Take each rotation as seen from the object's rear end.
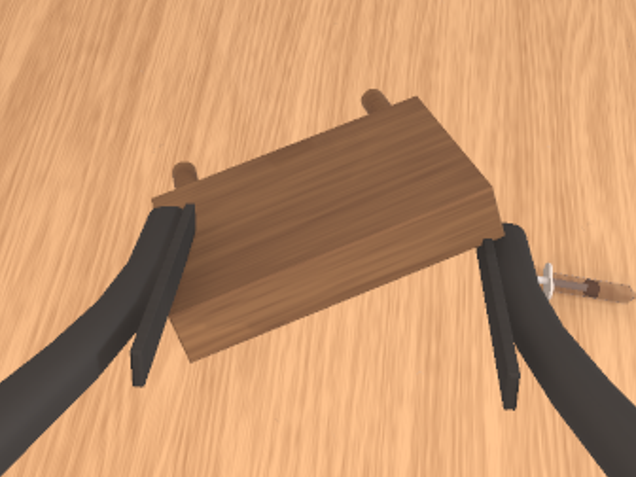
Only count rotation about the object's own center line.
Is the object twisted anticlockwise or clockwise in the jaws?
Anticlockwise
